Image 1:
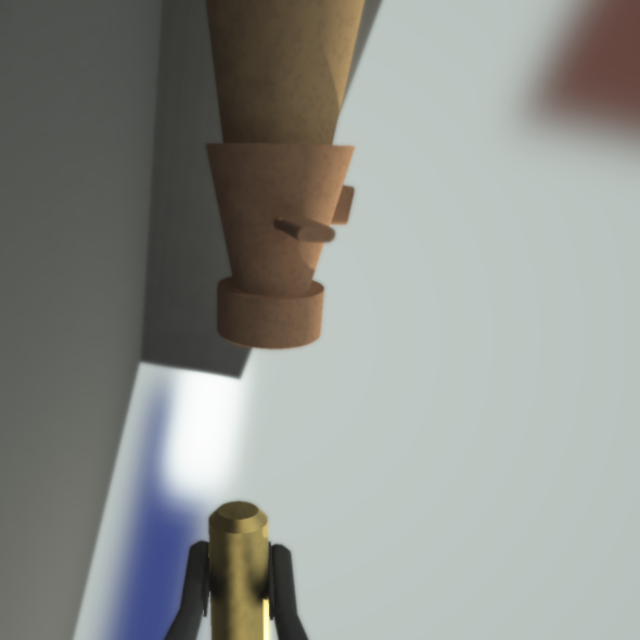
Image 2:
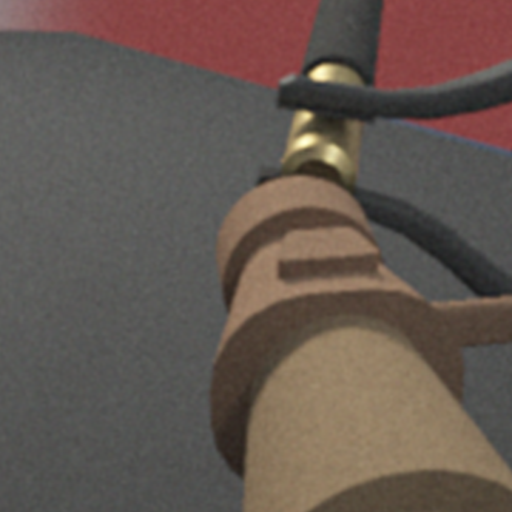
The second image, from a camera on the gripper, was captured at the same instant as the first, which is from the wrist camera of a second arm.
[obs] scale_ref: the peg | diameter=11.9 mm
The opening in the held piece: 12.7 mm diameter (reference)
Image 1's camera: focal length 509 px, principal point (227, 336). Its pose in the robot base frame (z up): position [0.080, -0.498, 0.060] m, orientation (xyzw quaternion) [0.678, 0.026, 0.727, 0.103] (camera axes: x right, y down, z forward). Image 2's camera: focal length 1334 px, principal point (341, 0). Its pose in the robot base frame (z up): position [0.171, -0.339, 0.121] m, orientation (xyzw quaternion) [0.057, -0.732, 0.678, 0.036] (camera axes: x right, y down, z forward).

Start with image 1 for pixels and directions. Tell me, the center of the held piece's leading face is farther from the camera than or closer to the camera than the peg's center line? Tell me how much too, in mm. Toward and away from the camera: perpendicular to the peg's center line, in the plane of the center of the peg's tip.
2 mm farther

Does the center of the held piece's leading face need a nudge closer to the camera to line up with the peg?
Yes

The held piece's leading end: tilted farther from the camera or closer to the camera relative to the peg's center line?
Farther

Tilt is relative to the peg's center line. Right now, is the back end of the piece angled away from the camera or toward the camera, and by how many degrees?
Toward the camera, 13 degrees

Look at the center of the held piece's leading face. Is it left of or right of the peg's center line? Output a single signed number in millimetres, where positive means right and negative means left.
6

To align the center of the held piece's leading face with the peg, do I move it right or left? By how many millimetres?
6 mm left

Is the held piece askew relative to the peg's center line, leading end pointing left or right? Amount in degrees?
3° left

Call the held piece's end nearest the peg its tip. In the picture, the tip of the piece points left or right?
left
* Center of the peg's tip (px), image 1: (237, 509)
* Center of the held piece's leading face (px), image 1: (268, 331)
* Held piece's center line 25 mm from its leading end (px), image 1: (274, 197)
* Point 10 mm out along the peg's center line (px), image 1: (237, 461)
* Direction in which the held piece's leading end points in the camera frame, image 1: [-0.02, 0.94, 0.34]
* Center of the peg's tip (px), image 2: (317, 183)
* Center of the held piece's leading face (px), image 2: (293, 247)
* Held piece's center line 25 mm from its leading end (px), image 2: (325, 350)
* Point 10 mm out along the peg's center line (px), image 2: (311, 211)
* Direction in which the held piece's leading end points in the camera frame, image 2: [-0.17, -0.28, 0.95]
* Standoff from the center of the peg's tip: 35 mm
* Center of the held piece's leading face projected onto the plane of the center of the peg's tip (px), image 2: (315, 143)
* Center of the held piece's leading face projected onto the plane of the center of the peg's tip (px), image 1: (269, 506)

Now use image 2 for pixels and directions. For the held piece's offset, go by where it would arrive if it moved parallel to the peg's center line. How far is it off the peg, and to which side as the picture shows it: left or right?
1 mm to the left
